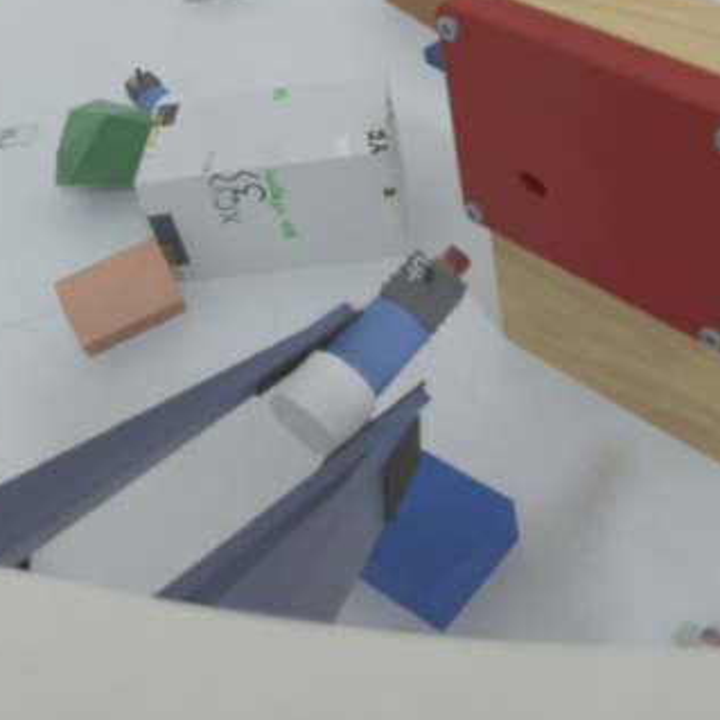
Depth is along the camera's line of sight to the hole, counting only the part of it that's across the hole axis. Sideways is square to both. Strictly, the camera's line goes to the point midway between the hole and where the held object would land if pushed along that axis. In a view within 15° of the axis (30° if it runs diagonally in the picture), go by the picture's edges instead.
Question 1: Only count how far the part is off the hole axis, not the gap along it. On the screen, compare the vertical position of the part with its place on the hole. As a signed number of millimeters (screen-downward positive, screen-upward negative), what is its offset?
+1.7 mm

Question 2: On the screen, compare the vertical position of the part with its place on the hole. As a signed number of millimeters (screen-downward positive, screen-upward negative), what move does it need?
-1.7 mm

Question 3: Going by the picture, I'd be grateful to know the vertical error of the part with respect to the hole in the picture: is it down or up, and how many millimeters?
Down, 1.7 mm

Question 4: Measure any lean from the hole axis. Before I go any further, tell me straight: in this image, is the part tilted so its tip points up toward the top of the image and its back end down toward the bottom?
Yes

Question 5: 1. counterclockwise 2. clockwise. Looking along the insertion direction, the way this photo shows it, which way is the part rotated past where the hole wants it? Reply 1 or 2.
2

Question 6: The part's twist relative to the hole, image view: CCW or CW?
CW

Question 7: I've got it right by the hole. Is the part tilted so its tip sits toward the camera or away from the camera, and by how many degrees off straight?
Tip away from the camera, 6°

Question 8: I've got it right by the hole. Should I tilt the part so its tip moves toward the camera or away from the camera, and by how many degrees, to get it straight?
Tip toward the camera, 6°

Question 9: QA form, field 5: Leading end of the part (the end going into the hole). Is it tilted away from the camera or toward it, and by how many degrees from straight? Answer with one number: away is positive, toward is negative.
6°
